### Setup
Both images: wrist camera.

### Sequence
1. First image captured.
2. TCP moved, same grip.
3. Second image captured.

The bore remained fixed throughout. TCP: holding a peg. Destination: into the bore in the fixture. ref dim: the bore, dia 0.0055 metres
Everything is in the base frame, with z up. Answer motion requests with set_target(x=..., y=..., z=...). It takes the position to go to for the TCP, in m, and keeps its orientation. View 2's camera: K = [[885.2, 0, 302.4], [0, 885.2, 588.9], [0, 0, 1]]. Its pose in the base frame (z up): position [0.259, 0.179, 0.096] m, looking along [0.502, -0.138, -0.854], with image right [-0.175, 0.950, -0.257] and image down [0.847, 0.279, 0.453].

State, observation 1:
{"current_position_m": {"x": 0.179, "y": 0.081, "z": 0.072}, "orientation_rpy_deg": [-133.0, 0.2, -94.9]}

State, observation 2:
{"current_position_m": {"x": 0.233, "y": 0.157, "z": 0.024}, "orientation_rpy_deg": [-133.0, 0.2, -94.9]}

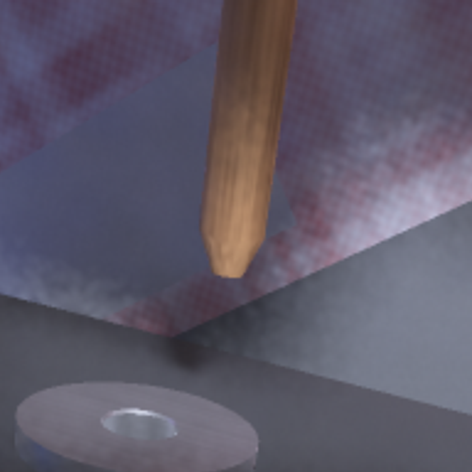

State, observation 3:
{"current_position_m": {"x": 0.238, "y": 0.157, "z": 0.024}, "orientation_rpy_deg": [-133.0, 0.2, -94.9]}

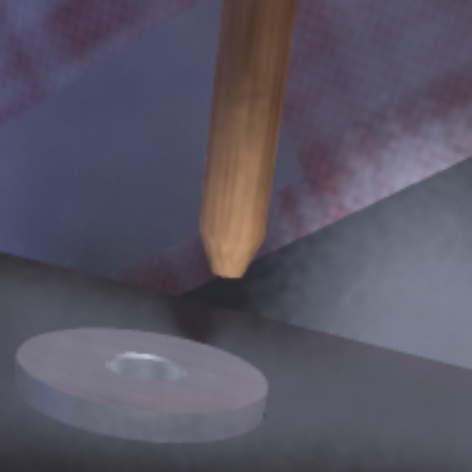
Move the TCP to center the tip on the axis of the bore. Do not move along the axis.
set_target(x=0.238, y=0.154, z=0.032)
